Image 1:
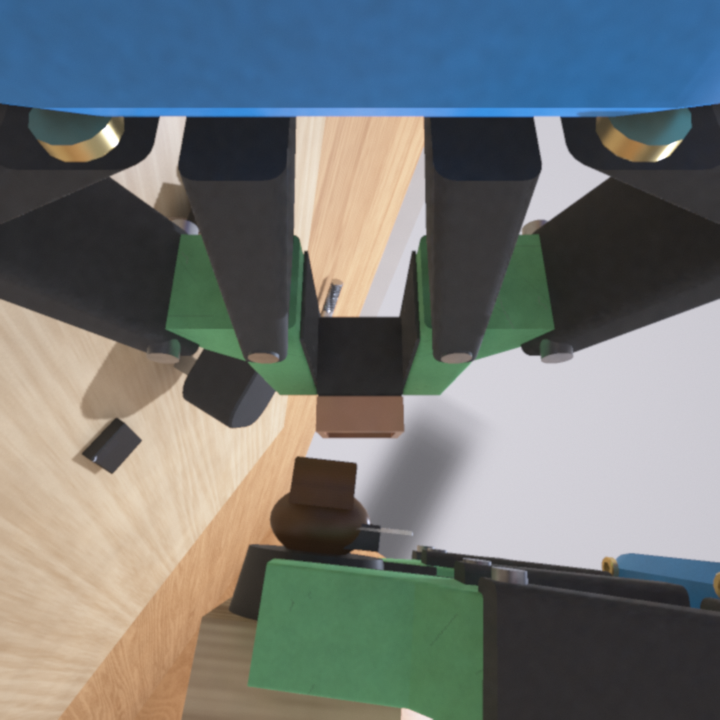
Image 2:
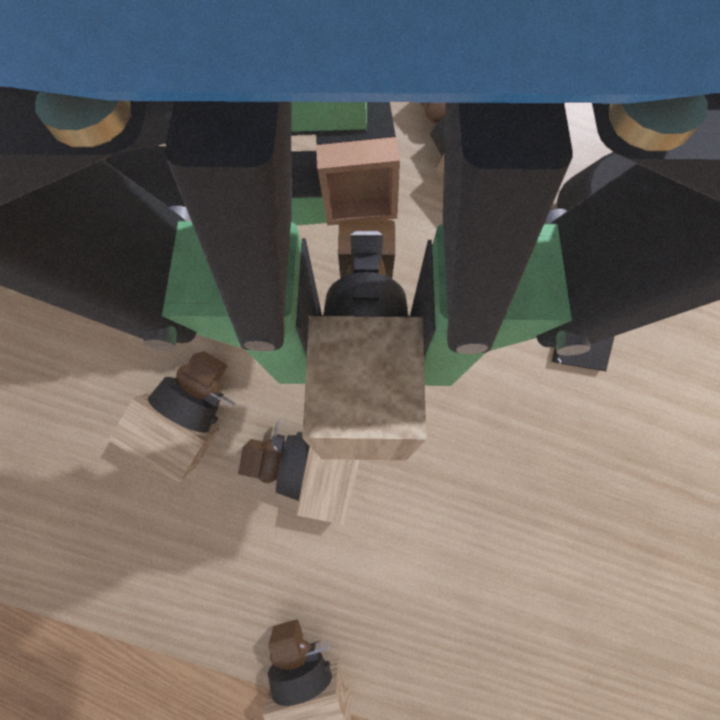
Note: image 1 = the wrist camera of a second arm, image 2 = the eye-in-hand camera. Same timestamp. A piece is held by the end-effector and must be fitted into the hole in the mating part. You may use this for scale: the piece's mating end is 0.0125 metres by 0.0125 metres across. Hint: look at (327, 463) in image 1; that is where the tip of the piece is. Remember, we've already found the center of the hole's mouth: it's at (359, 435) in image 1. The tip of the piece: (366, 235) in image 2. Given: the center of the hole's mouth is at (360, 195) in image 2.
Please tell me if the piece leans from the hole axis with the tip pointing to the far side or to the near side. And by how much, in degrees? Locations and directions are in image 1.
6° to the far side
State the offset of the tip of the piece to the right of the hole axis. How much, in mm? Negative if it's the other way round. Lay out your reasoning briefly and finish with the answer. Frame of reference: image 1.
Tip at (327, 463), hole at (359, 435)
Gap along the axis ≈ 5.7 mm
Pushed straight in, it lands at (328, 435)
Its miss has a component of 31.9 px left
Scale that way ≈ 4.67 px/mm
Offset = 31.9 / 4.67 = 6.8 mm
Final answer: -6.8
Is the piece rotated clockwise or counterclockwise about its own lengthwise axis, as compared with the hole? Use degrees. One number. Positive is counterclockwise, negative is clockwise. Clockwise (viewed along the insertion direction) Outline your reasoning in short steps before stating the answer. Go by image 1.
Across its tip, its midline runs from (299, 459) to (355, 466)
Matched to the hole, that would run from (299, 460) to (355, 466)
So it's rolled about 2° clockwise
Final answer: -2
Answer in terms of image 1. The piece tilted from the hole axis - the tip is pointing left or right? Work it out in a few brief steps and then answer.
Tip at (327, 463)
30 mm back along its center line: (306, 624)
If it were straight, that would be at (324, 621)
The difference has a component of 16.8 px left
At about 5.24 px/mm, that's 16.8 / 5.24 = 3.2 mm
Its back end leans asin(3.2 / 30) = 6° that way, so its tip points right
Final answer: Right
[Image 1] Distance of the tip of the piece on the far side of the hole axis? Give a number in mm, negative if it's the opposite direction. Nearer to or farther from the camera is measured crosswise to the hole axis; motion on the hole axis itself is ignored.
0.9
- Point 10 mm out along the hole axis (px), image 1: (359, 483)
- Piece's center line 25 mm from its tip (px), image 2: (365, 334)
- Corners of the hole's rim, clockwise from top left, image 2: (325, 173), (392, 166), (391, 215), (332, 220)
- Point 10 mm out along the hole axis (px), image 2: (364, 230)
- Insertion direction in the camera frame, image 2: [-0.09, -0.91, 0.42]
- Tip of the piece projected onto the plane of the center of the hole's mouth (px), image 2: (364, 216)
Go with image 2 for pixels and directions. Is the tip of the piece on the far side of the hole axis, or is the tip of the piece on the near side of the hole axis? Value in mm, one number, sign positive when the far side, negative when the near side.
6.9
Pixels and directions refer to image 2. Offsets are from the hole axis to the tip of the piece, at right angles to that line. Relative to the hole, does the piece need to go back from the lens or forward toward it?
Forward toward the lens, 6.9 mm.
